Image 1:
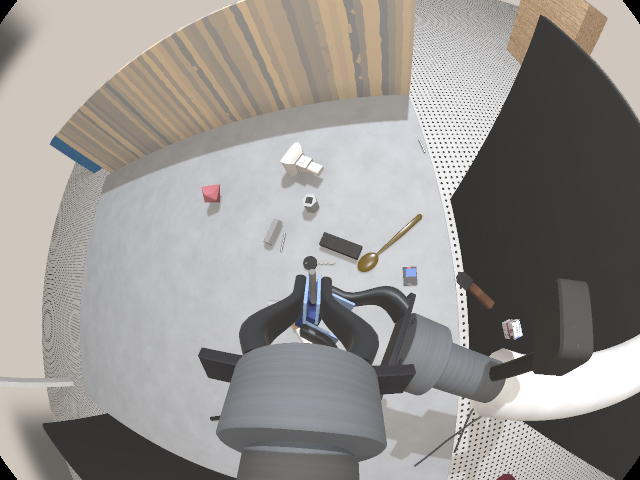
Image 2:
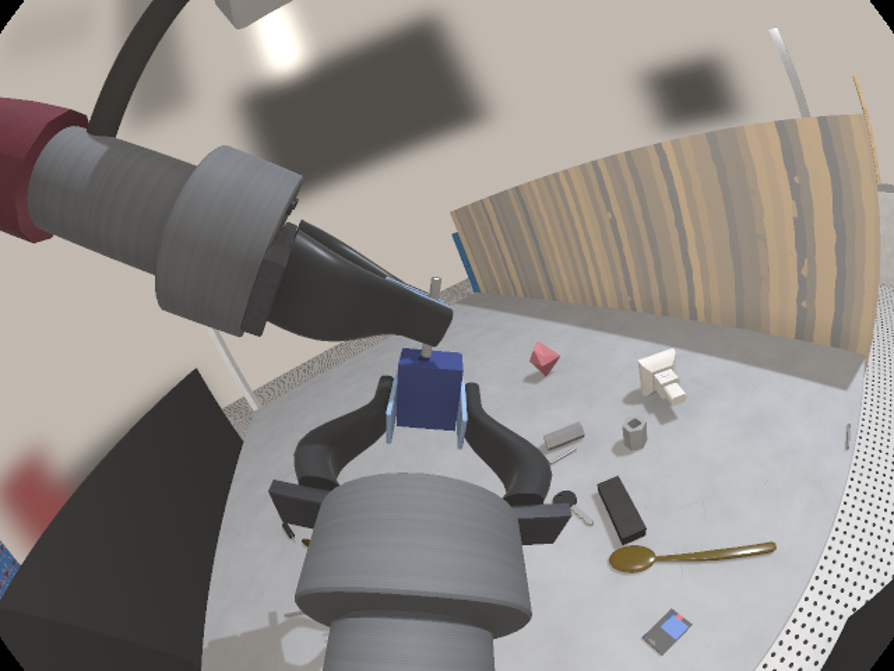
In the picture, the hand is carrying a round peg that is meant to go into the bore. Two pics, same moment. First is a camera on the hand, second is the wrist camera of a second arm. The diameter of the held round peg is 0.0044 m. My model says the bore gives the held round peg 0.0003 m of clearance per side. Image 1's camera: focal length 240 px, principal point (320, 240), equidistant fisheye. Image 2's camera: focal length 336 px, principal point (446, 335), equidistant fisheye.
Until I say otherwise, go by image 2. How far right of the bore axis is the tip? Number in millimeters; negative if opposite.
0.7

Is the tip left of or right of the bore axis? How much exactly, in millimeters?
Right, 0.7 mm

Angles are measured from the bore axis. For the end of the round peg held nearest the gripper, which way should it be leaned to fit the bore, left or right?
left

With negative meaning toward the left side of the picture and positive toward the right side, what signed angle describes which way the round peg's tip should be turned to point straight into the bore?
+3.0°

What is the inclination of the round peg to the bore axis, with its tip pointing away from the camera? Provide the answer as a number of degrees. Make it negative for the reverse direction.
-5.8

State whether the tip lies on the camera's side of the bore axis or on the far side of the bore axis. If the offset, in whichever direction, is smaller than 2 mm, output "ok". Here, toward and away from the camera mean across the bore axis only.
ok
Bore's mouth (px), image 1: (312, 302)
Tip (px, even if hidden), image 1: (313, 301)
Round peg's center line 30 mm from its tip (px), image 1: (312, 277)
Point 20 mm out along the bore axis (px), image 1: (313, 290)
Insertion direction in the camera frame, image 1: [-0.06, 0.64, 0.77]
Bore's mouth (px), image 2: (424, 358)
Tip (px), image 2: (425, 356)
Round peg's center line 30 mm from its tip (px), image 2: (434, 290)
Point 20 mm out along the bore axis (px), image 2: (427, 317)
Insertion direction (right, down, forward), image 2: [-0.09, 0.91, 0.40]
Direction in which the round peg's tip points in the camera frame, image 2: [-0.14, 0.94, 0.30]
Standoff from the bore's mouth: 1.7 mm
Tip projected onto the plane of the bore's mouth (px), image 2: (425, 359)
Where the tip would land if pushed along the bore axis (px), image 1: (313, 302)
